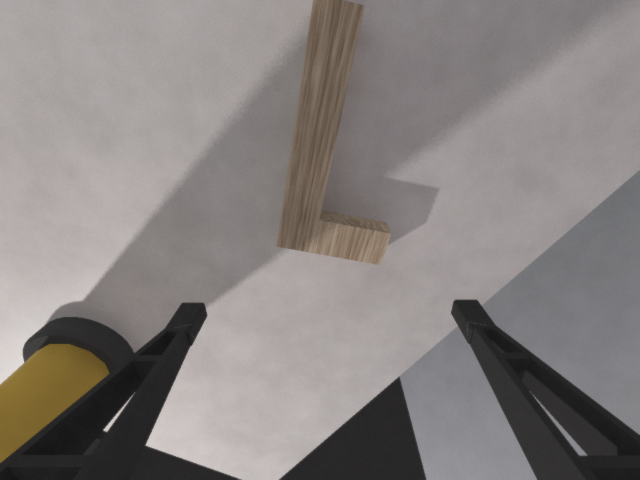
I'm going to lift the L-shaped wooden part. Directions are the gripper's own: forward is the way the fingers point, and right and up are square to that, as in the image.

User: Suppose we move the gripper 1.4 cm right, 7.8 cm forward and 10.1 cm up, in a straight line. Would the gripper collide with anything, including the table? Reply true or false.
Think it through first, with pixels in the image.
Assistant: Path of the gripper's tip: (327, 307) to (353, 24)
Height above the table: 11.8 cm to 4.0 cm
Nothing is in the way.
Answer: false

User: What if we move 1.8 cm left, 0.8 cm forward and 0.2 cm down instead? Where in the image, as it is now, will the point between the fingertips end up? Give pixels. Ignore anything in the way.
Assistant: (284, 300)

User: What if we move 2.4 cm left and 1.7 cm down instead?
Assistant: (268, 342)

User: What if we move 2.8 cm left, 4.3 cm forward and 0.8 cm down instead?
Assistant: (272, 267)
